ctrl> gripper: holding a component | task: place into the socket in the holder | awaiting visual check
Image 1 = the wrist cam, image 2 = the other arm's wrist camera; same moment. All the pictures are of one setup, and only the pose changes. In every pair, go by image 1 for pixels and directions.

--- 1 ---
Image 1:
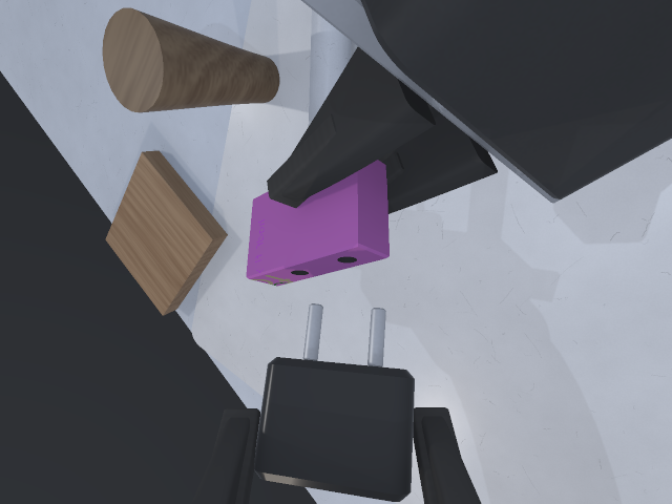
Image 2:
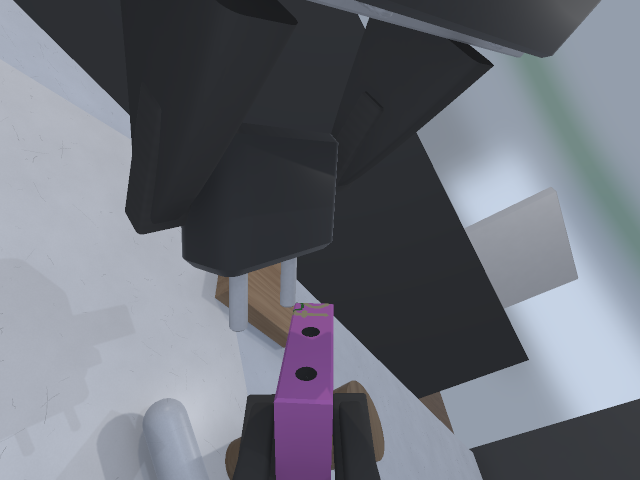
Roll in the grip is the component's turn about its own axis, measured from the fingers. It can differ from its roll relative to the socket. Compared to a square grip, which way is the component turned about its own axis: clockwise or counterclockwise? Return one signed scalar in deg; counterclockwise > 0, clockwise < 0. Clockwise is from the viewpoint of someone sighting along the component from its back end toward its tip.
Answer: 10
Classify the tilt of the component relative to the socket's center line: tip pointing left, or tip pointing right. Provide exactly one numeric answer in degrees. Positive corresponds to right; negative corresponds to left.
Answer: 5
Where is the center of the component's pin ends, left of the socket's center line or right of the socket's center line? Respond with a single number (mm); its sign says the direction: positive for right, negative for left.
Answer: 7
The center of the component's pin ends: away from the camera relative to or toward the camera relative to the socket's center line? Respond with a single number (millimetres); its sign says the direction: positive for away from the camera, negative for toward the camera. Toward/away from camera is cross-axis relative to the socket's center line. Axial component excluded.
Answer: 9
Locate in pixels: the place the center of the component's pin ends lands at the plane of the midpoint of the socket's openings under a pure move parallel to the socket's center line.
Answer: (347, 275)
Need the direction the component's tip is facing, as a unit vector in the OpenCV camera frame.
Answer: [0.10, -0.95, 0.30]

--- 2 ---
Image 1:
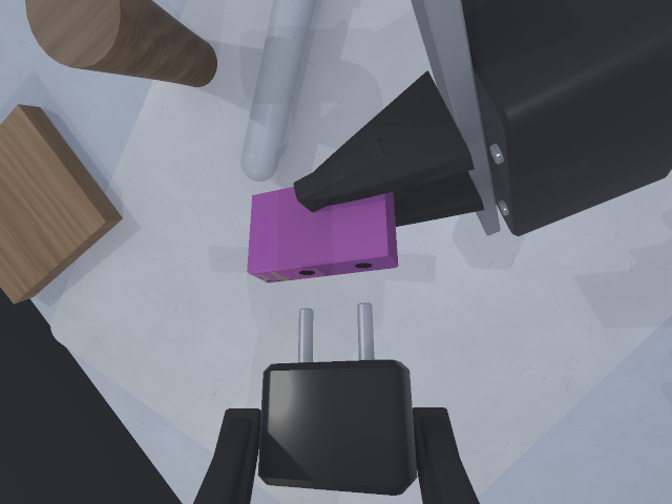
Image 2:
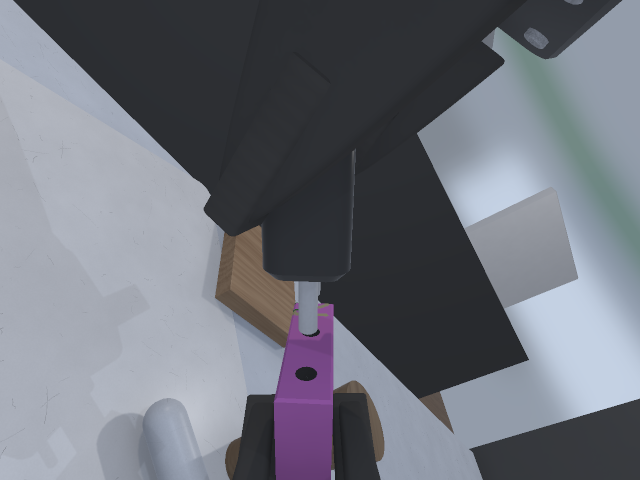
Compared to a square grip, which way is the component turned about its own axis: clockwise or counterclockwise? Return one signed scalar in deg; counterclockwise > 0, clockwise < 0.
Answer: 20
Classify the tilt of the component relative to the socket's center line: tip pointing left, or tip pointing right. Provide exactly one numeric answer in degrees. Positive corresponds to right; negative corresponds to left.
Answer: 0
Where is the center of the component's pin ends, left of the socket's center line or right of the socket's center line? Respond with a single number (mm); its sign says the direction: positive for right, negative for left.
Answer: 0
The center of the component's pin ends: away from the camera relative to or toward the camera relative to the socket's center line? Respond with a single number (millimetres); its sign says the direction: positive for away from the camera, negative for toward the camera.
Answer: 0
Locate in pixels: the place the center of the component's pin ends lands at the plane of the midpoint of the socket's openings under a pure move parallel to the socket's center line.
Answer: (334, 269)
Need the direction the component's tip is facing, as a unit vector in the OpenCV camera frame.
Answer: [-0.01, -0.94, 0.34]
